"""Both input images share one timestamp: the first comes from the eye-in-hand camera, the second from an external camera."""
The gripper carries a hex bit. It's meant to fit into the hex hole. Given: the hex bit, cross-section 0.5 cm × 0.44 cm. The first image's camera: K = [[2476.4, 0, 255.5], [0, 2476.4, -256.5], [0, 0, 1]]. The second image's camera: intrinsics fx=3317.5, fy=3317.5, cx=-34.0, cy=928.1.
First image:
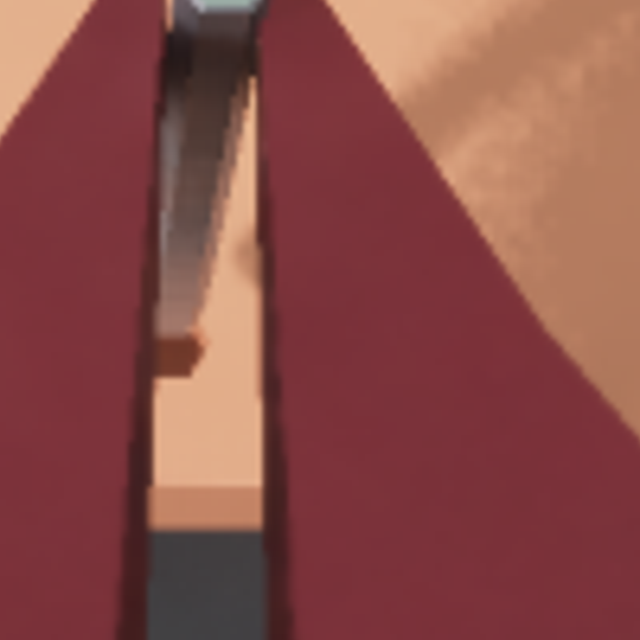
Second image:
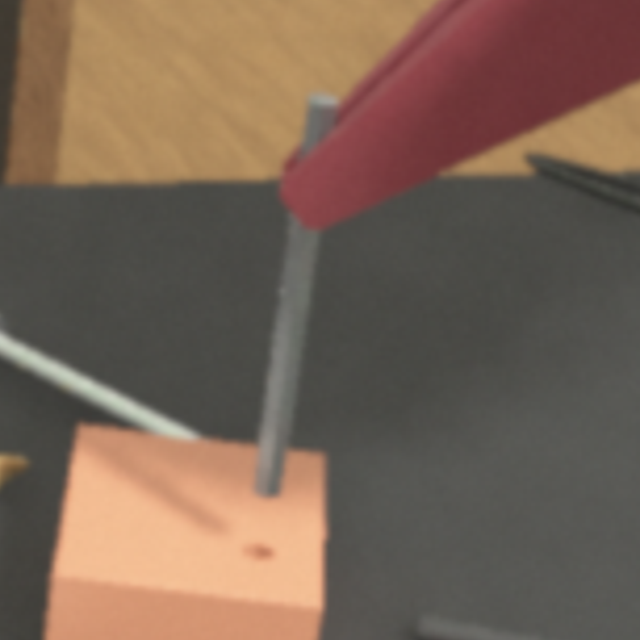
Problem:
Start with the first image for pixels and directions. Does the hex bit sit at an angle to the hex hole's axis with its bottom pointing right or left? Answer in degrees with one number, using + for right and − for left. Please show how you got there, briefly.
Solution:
Bottom at (170, 307)
50 mm back along its center line: (210, 62)
If it were straight, that would be at (159, 64)
The difference has a component of 51.1 px right
At about 18.57 px/mm, that's 51.1 / 18.57 = 2.8 mm
Its top leans asin(2.8 / 50) = 3° that way, so its bottom points left
=> -3

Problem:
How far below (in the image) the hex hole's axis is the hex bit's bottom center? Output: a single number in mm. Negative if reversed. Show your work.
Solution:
Bottom at (170, 307), hex hole at (171, 342)
Gap along the axis ≈ 10.1 mm
Pushed straight in, it lands at (172, 342)
Its miss has a component of 0.0 px down in the image
Scale that way ≈ 13.25 px/mm
Offset = 0.0 / 13.25 = 0.0 mm
=> 0.0

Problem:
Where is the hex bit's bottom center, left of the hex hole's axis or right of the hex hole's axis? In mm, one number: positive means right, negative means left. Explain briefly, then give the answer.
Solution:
Bottom at (170, 307), hex hole at (171, 342)
Gap along the axis ≈ 10.1 mm
Pushed straight in, it lands at (172, 342)
Its miss has a component of 0.4 px right
Scale that way ≈ 13.28 px/mm
Offset = 0.4 / 13.28 = 0.0 mm
=> 0.0
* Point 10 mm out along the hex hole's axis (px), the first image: (170, 307)
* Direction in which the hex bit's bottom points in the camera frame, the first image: [-0.07, 0.47, 0.88]
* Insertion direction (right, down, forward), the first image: [-0.02, 0.46, 0.89]
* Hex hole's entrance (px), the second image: (257, 551)
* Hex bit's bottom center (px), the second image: (266, 494)
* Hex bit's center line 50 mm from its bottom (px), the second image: (311, 183)
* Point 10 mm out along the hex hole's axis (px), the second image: (266, 494)
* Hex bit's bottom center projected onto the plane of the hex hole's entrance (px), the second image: (257, 551)

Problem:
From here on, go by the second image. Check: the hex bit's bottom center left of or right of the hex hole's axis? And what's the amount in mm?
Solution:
0.0 mm

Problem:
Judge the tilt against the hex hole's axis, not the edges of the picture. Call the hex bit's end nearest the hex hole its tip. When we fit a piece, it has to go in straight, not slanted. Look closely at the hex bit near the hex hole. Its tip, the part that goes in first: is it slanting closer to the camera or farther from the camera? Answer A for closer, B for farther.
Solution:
A

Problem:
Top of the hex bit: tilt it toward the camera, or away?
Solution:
Toward
